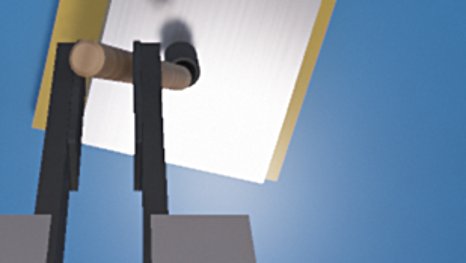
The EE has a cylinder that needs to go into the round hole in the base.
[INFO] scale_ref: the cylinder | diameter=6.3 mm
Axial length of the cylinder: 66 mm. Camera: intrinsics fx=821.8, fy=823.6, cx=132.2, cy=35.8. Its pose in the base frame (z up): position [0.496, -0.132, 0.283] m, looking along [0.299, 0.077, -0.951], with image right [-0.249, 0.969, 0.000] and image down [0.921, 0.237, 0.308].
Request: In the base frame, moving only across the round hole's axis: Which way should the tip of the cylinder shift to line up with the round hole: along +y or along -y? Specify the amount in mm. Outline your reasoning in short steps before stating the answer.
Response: Move right ≈ 1.2 mm, along [-0.40, 0.91, 0.00]
Move farther from the camera ≈ 2.9 mm, along [0.91, 0.40, 0.00]
y: 1.2 × 0.91 + 2.9 × 0.4 = 2.3 mm
Final answer: +y, 2.3 mm
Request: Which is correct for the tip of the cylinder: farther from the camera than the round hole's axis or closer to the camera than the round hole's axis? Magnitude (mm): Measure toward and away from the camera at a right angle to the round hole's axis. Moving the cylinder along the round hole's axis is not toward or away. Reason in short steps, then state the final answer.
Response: Tip at (179, 78), round hole at (183, 72)
Gap along the axis ≈ 11.2 mm
Pushed straight in, it lands at (176, 63)
Its miss has a component of 10.6 px closer to the camera
Scale that way ≈ 3.66 px/mm
Offset = 10.6 / 3.66 = 2.9 mm
Final answer: closer, 2.9 mm
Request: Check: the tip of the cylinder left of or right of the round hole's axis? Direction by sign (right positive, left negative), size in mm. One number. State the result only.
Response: -1.2
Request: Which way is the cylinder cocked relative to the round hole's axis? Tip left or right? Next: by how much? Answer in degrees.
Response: right, 13°
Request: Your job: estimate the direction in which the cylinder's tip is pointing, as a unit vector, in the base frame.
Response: [0.31, 0.38, -0.87]
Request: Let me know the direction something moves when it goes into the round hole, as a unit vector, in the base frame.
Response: [0.00, 0.00, -1.00]
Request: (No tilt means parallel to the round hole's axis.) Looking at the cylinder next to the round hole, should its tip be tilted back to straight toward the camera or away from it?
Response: Its tip should be tilted back toward the camera.
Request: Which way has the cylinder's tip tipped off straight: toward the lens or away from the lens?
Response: Away from the lens, by 26°.
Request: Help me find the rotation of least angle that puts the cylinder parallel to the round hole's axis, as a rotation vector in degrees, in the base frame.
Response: [-23, 18, 0]
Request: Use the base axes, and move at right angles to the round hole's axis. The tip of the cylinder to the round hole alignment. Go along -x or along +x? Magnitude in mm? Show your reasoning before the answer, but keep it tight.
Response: Move right ≈ 1.2 mm, along [-0.40, 0.91, 0.00]
Move farther from the camera ≈ 2.9 mm, along [0.91, 0.40, 0.00]
x: 1.2 × -0.4 + 2.9 × 0.91 = 2.2 mm
Final answer: +x, 2.2 mm
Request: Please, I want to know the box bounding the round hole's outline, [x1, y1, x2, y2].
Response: [170, 60, 196, 85]
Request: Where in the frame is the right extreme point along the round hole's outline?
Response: (196, 70)
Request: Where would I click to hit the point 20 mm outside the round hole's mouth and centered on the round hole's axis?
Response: (188, 102)
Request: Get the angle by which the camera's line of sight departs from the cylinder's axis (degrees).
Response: 14°
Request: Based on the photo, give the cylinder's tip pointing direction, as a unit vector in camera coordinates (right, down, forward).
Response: [0.29, 0.10, 0.95]
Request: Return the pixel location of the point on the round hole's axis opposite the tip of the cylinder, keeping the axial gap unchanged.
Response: (185, 89)
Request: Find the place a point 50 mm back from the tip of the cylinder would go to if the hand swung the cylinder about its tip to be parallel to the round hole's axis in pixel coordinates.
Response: (193, 175)
